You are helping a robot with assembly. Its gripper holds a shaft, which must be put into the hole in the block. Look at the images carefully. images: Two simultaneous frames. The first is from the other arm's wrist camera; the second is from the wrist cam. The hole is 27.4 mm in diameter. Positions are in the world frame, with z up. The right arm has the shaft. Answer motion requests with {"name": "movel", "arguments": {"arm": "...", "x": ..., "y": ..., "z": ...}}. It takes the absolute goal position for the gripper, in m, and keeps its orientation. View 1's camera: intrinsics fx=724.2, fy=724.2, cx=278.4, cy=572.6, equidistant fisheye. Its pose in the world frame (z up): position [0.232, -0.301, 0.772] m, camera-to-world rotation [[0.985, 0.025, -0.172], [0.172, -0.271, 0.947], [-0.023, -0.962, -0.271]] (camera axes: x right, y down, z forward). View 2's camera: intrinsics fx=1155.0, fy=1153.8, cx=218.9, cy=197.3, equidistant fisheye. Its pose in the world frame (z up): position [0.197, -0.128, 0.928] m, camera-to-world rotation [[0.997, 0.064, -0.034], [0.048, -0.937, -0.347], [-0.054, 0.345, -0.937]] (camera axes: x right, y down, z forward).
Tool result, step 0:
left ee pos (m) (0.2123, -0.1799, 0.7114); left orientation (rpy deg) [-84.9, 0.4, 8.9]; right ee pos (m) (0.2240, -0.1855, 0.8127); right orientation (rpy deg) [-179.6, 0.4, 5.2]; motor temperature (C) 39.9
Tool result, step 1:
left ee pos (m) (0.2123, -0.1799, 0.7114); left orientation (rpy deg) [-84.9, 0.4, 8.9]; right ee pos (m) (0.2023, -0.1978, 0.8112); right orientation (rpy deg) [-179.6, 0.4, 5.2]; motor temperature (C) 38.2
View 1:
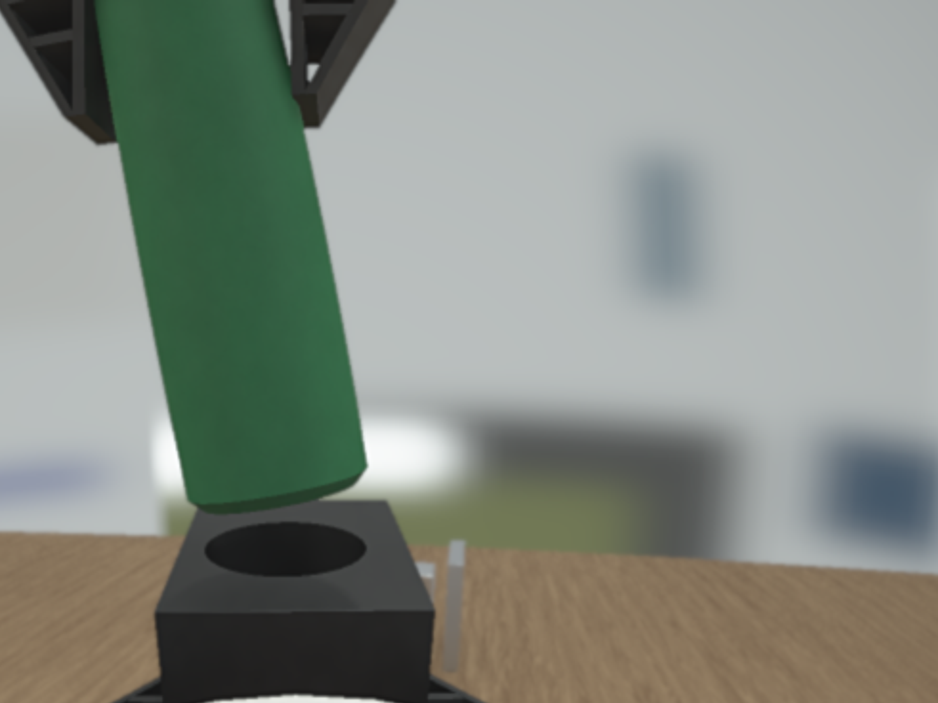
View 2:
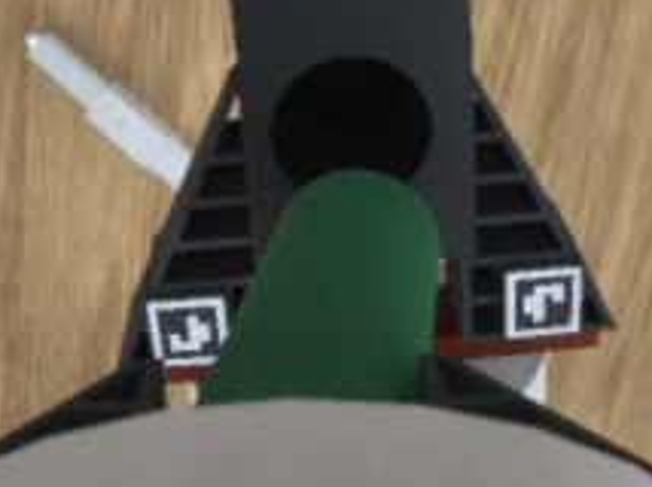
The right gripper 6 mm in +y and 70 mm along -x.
{"name": "movel", "arguments": {"arm": "right", "x": 0.1323, "y": -0.1918, "z": 0.8112}}
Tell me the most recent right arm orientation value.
[-179.6, 0.4, 5.2]
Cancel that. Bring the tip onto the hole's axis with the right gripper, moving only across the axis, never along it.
{"name": "movel", "arguments": {"arm": "right", "x": 0.2006, "y": -0.1840, "z": 0.8127}}
